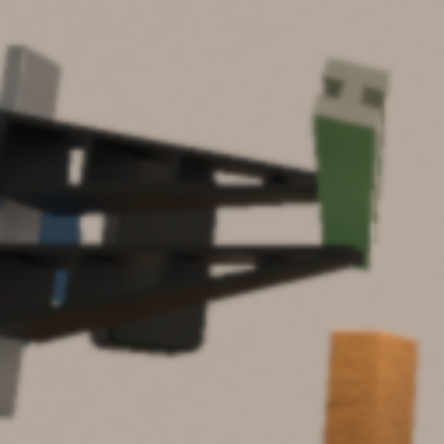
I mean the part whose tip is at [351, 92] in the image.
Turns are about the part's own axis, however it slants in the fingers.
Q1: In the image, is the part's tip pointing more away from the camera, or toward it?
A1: toward

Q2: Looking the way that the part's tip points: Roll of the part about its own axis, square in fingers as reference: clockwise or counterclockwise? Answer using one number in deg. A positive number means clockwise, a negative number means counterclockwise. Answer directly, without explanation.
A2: -9
